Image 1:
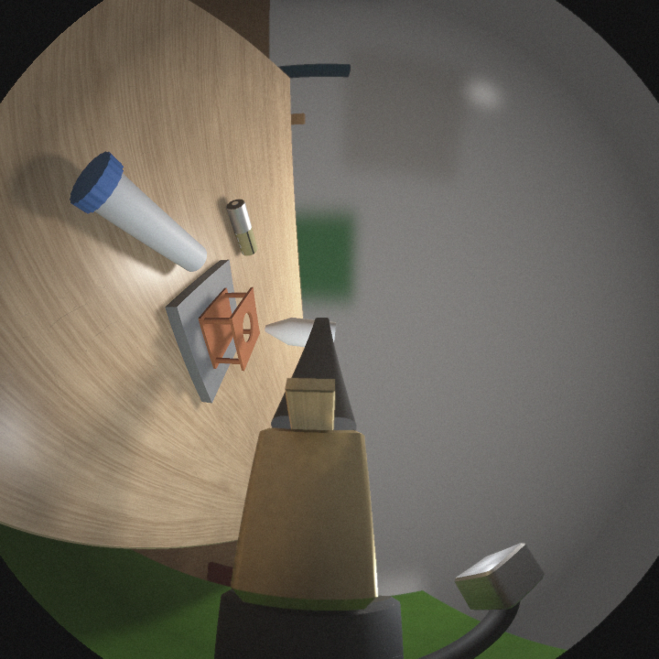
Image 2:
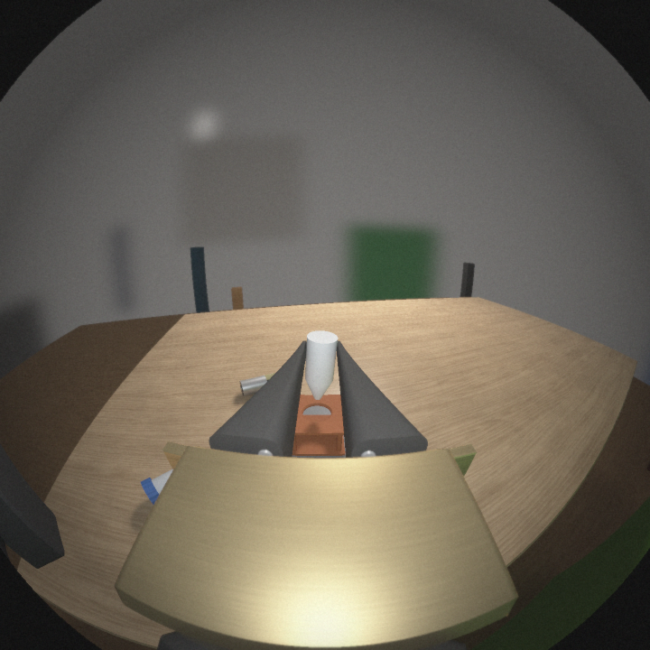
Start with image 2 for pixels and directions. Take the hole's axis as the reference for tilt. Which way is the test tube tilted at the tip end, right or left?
Left
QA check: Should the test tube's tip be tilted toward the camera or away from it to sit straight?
The tip should be tilted 3.2° toward the camera.
